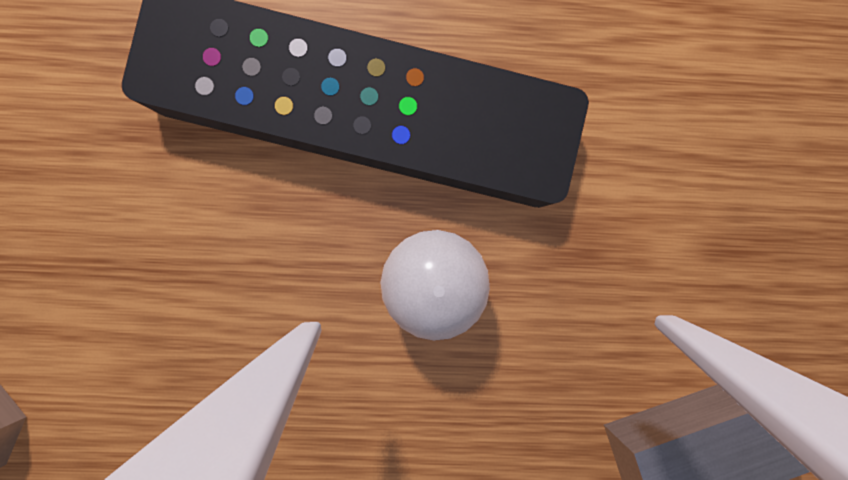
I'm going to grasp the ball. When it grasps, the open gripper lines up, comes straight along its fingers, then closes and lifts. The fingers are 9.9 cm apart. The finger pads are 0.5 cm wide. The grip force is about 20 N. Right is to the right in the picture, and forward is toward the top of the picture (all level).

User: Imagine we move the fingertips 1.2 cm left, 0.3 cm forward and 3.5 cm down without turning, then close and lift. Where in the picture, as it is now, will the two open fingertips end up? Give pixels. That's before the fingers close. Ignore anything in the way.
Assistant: [311, 298] and [566, 294]

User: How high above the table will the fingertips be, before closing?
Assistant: 2.5 cm

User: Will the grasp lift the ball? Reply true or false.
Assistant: true
